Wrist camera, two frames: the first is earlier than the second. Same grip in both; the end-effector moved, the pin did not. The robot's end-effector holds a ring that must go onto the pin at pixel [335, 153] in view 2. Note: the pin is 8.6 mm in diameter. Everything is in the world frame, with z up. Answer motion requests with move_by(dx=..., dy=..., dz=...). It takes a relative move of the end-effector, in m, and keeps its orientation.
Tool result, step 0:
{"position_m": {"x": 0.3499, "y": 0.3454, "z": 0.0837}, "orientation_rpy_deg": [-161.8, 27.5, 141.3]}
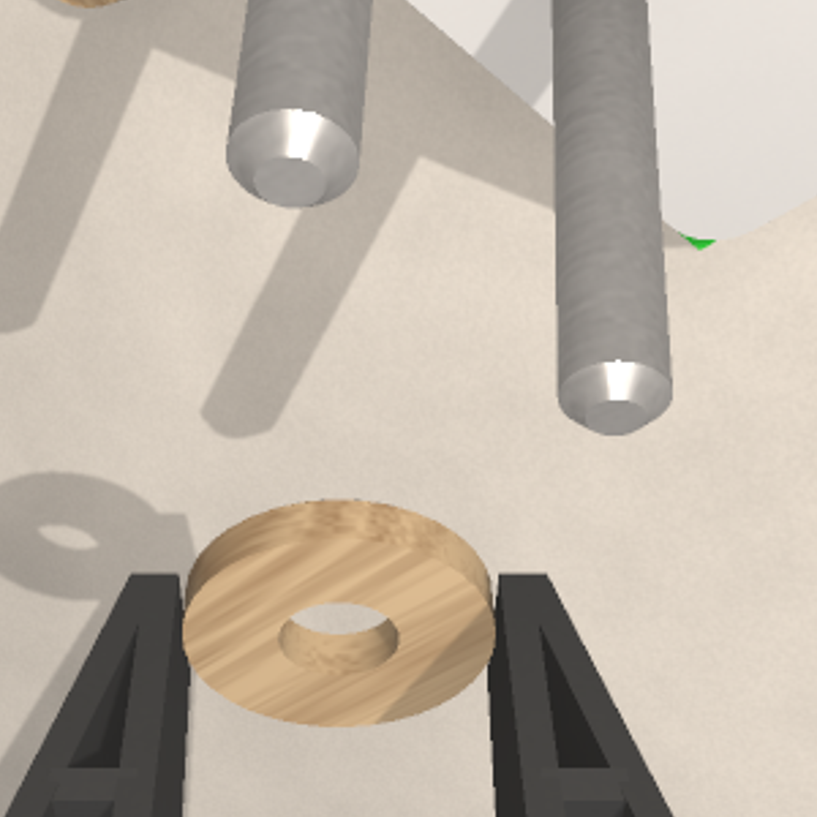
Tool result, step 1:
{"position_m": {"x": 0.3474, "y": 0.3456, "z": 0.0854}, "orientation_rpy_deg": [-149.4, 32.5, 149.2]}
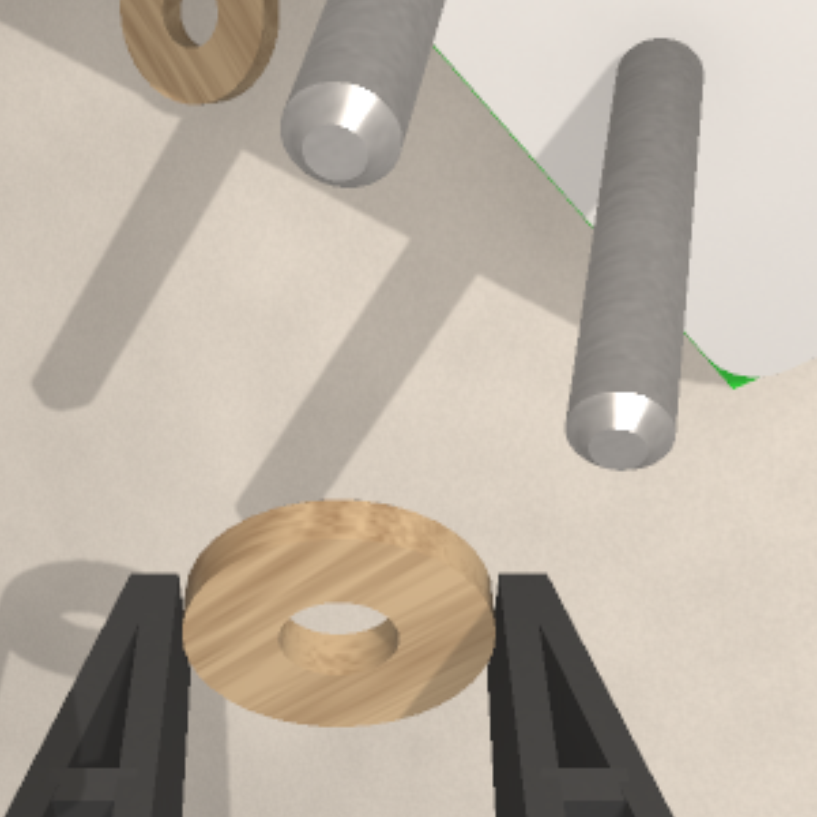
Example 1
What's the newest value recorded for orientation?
[-149.4, 32.5, 149.2]
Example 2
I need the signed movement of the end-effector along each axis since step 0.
{"x": -0.0025, "y": 0.0002, "z": 0.0017}
